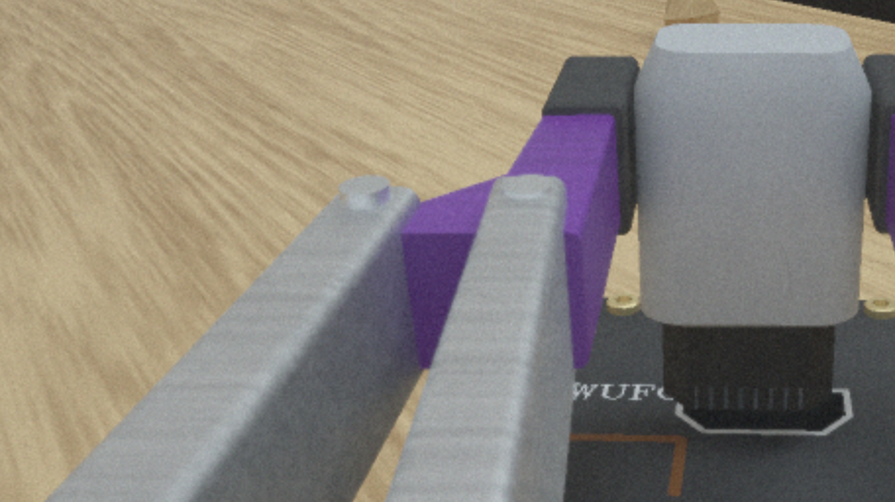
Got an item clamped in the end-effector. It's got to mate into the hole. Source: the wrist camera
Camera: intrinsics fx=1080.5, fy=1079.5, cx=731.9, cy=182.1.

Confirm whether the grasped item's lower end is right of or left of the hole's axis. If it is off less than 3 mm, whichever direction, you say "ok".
ok

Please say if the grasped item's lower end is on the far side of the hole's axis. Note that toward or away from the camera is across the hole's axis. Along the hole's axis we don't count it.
no

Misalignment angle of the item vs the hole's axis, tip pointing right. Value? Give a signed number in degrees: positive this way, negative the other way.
0

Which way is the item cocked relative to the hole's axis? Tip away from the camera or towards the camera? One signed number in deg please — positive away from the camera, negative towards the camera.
4

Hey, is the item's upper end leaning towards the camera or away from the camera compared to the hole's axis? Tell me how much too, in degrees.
towards, 4°

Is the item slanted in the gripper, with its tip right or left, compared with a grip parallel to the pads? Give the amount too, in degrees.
left, 1°

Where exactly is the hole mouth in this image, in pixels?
[763, 410]

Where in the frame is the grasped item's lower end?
[747, 389]

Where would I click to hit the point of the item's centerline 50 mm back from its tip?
[752, 53]

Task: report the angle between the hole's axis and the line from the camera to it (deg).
59°

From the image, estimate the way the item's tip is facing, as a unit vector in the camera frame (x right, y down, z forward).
[-0.01, 0.92, 0.40]

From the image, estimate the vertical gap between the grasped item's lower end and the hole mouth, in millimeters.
6.4 mm

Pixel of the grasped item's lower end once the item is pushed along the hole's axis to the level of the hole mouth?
[747, 428]
